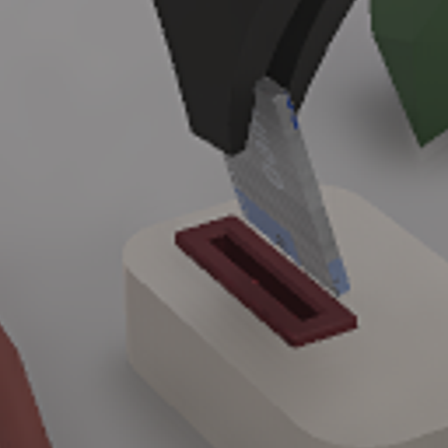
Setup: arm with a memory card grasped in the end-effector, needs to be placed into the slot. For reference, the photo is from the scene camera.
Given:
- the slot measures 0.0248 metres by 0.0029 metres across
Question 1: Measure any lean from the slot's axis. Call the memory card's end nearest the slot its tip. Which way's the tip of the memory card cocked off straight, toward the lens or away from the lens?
Away
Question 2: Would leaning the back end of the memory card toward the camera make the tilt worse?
Yes
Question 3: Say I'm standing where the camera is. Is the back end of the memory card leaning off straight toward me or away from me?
Toward
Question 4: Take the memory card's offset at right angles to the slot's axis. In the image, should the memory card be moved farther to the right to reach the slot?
No
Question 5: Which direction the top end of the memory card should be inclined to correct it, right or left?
It should be inclined to the right.
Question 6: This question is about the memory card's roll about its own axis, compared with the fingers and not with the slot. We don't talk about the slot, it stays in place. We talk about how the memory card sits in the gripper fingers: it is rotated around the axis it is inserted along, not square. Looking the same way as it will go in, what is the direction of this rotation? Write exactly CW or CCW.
CW
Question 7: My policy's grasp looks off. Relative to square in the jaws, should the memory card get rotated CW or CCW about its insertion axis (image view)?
CCW
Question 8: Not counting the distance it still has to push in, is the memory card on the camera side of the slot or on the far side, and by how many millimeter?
On the camera side, 7.2 mm.
